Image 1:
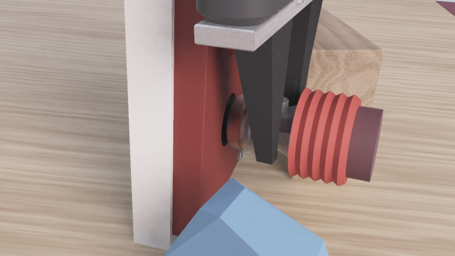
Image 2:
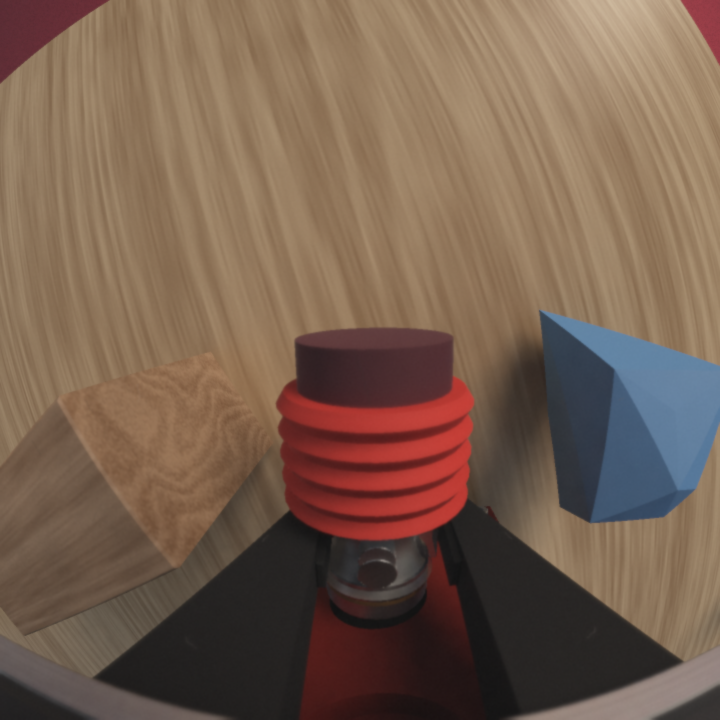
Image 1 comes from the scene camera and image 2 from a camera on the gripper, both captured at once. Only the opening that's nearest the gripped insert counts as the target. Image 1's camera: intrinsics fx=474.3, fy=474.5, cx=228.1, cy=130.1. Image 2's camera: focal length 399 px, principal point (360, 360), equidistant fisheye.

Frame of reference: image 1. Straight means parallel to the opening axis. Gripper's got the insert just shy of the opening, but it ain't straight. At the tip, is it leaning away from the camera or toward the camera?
Away
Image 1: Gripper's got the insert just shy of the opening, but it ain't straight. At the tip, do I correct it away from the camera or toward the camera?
Toward
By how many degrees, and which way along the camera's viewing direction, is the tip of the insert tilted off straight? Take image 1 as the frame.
7° away from the camera
